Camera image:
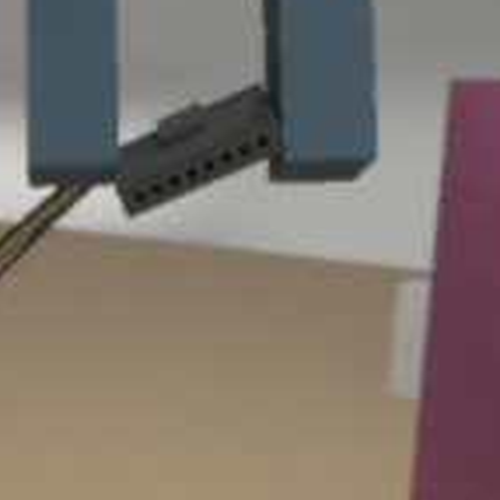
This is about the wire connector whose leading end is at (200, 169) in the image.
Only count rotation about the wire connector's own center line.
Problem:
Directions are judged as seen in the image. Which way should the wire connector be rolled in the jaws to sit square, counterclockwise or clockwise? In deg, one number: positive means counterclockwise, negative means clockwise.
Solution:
-25

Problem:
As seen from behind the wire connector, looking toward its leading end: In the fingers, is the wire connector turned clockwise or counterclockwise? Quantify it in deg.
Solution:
clockwise, 25 degrees

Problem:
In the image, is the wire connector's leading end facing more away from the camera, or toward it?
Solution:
toward

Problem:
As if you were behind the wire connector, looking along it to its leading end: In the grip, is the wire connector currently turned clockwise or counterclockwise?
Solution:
clockwise
